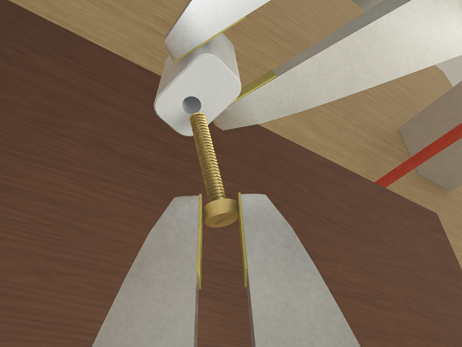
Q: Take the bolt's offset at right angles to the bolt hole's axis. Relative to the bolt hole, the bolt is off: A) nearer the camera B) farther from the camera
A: B
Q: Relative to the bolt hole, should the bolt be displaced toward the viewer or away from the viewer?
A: Toward the viewer
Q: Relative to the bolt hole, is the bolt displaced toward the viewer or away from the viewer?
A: Away from the viewer
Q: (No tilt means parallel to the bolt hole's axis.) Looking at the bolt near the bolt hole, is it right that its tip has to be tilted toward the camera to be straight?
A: No
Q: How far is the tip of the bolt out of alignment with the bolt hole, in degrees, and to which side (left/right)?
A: 13.3 degrees, left
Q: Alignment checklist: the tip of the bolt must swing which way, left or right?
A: right
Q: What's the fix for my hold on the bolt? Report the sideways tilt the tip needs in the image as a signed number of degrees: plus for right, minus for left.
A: 13.3°
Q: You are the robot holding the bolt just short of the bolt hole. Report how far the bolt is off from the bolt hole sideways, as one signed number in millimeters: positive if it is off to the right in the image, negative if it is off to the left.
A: +2.3 mm
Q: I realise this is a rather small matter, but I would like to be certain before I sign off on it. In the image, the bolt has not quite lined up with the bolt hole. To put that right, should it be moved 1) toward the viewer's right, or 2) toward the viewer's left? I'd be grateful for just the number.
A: 2
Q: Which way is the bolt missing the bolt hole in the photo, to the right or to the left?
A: It's missing it to the right.
